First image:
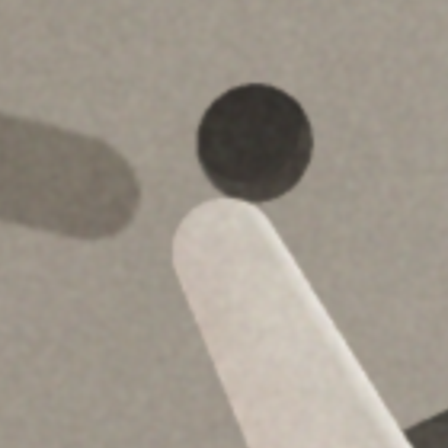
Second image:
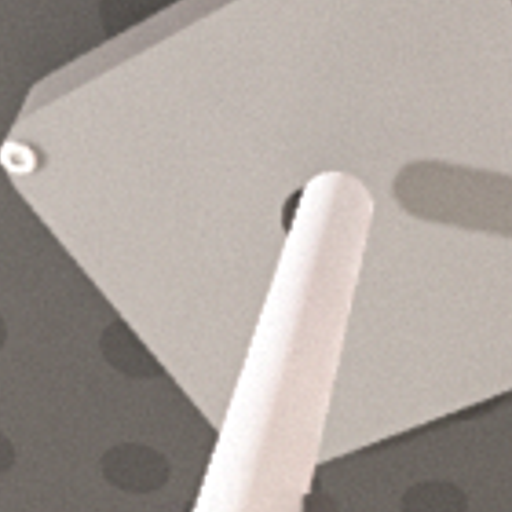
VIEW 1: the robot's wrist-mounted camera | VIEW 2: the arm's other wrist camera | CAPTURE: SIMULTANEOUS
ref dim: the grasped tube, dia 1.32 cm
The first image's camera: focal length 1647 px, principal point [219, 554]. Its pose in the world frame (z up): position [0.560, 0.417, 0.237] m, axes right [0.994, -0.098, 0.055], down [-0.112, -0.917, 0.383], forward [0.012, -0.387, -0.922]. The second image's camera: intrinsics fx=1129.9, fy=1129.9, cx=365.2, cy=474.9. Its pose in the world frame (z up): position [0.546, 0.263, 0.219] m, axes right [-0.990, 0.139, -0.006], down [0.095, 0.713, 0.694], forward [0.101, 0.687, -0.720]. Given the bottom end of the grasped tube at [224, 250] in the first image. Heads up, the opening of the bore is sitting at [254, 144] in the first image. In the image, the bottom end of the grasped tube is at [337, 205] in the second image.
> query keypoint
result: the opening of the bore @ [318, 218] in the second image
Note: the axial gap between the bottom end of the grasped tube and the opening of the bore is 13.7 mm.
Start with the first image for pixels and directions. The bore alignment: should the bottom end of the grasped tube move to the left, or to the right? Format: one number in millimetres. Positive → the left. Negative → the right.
-5
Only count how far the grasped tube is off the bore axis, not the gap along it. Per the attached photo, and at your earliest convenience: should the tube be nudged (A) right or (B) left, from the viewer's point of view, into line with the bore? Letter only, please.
A
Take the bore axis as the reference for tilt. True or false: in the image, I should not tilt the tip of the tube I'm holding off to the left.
True
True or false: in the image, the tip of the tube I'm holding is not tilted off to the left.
False
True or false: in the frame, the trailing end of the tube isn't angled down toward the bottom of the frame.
False
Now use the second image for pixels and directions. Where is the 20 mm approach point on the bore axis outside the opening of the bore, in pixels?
[314, 274]
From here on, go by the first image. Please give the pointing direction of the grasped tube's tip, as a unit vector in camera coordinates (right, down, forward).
[-0.15, -0.46, 0.88]
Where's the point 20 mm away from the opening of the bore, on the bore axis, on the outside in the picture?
[267, 169]
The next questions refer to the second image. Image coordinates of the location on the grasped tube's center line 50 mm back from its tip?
[296, 349]
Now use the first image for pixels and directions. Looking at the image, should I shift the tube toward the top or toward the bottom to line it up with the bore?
Shift it toward the top of the image.
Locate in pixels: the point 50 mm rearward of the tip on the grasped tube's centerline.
[301, 400]
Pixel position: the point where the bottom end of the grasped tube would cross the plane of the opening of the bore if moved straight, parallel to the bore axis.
[218, 228]
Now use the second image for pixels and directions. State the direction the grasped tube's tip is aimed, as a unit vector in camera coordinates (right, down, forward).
[0.11, -0.63, 0.77]
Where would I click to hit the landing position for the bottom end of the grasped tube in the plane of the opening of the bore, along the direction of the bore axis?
[339, 168]
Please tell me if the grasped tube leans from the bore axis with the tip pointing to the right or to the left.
right
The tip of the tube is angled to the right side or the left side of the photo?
It is angled to the right side.
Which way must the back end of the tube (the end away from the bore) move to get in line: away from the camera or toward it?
Away from the camera
